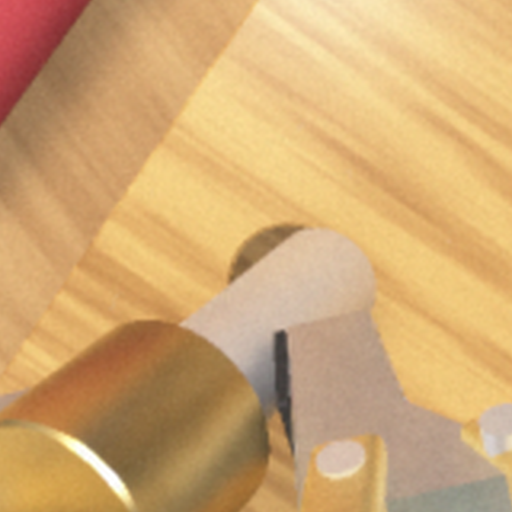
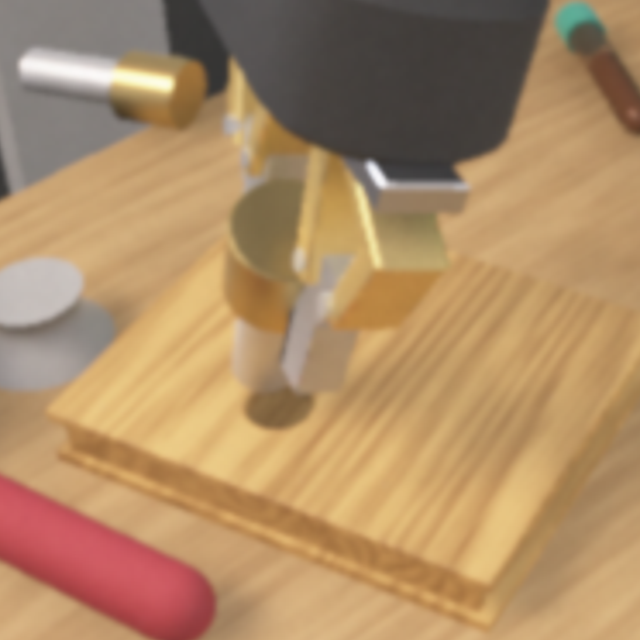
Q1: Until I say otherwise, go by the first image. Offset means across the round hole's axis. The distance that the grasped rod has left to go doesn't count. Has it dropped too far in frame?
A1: No
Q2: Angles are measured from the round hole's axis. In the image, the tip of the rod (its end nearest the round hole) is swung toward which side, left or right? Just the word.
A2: right
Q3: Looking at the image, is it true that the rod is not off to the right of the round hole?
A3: No
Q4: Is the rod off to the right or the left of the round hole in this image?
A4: The right
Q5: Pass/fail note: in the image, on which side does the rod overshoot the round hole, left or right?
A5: Right
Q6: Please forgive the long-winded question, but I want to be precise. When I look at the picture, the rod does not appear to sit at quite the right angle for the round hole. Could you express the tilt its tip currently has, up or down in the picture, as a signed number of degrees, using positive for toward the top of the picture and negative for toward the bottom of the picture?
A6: +8.6°
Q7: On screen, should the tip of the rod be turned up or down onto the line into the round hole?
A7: down
